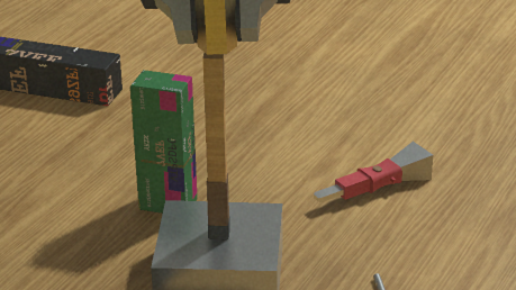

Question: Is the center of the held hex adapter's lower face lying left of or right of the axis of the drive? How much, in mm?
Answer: 2.2 mm right

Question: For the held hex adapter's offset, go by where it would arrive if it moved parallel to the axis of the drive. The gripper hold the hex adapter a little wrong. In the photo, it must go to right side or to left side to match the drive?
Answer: Left side

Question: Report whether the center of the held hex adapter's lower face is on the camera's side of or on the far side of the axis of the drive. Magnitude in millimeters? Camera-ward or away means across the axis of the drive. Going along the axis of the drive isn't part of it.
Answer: 4.7 mm to the camera's side

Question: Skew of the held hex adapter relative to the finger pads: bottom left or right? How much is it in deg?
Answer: 1° left
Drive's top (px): [213, 54]
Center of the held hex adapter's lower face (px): [217, 47]
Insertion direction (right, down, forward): [-0.02, 0.81, 0.58]
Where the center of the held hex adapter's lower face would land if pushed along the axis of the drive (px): [217, 58]
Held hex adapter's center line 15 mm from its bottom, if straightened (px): [216, 18]
